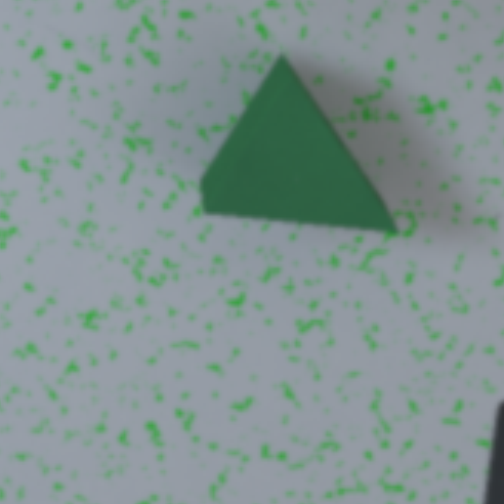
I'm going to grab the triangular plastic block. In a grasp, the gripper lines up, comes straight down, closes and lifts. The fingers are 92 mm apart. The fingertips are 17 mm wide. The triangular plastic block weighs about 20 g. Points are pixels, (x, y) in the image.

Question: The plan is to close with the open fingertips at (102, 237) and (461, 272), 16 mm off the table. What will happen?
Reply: The fingers miss it, and close on air.
